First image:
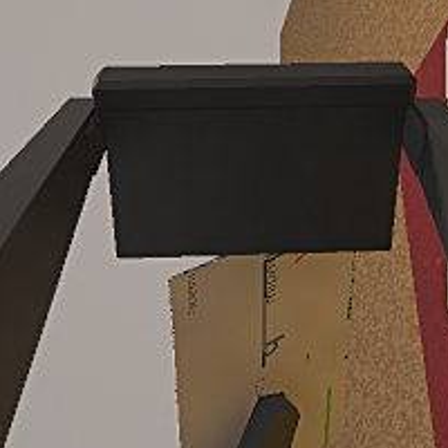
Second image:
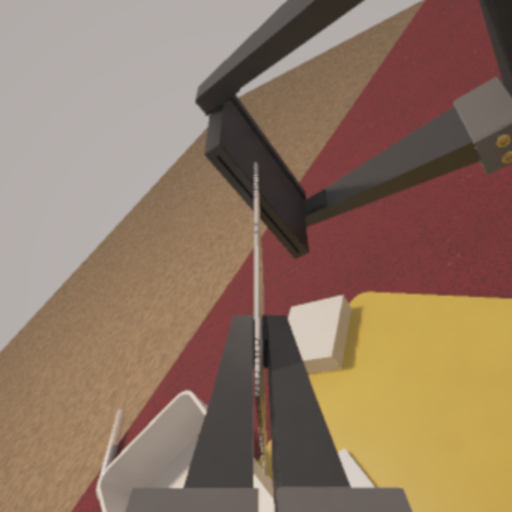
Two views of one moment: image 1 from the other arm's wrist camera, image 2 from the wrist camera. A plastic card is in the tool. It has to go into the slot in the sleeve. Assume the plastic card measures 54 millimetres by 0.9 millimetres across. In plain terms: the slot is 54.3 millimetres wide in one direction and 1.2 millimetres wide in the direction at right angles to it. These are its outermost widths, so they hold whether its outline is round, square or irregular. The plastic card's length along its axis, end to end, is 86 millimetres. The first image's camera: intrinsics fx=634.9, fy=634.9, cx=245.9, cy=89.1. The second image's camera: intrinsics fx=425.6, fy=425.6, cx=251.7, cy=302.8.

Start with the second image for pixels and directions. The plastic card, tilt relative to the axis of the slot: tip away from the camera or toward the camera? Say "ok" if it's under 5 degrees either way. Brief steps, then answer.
Tip at [259, 223]
50 mm back along its center line: [260, 329]
If it were straight, that would be at [260, 329]
The difference has a component of 0.0 px away from the camera
At about 1.86 px/mm, that's 0.0 / 1.86 = 0.0 mm
Its back end leans asin(0.0 / 50) = 0° that way
Answer: ok
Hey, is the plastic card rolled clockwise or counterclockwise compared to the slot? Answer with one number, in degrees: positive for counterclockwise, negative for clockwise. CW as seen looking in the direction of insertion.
-32
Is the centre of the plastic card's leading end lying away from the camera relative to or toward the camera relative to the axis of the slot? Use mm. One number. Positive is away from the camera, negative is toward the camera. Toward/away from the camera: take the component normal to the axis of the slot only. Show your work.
The second image: tip at [259, 223], slot at [262, 209]
The first image: tip at [273, 234], slot at [254, 245]
Let g be the gap along the axis, d the offset away from the second image's camera, and s the offset to the right in the second image
s ≈ -1.4 mm
In the second image it looks 5.3 mm out along the axis: 0.62 g + 0.78 d + 0.01 s = 5.3
In the first image it looks -2.5 mm out along the axis: 0.8 g - 0.36 d + 0.48 s = -2.5
Solving: g = 0.6 mm, d = 6.4 mm
Answer: +6.4
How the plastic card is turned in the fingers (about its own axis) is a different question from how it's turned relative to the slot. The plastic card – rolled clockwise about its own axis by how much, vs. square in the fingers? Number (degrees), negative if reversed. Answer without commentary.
-3
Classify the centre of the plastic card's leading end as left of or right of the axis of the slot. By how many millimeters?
left, 1.4 mm
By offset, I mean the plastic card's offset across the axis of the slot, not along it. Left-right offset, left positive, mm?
1.4 mm
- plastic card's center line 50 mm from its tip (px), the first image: [270, 393]
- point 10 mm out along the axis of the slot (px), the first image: [254, 281]
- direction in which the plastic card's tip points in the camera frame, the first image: [0.00, -0.92, -0.39]
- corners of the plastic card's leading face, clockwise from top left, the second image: [254, 165], [257, 165], [262, 269], [260, 269]
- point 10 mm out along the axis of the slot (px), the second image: [262, 227]
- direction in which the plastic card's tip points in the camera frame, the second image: [0.00, -0.78, 0.63]
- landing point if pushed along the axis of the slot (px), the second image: [259, 222]
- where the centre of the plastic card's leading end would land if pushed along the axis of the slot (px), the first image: [273, 232]
